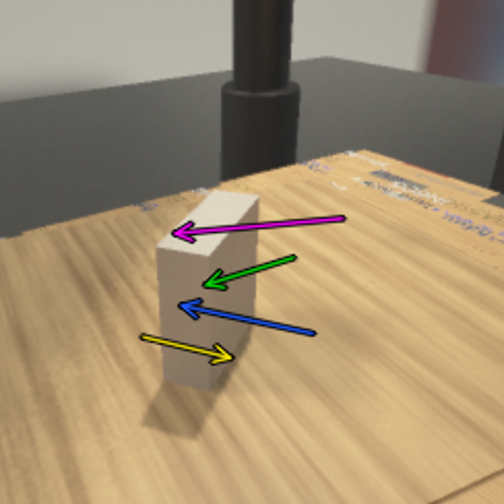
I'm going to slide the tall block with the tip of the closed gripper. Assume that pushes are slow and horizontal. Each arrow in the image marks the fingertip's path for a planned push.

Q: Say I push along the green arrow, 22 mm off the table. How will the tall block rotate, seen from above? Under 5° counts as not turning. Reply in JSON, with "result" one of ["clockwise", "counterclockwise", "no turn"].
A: {"result": "counterclockwise"}

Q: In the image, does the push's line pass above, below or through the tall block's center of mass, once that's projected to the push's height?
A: Above it

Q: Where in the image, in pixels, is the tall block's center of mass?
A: (212, 285)
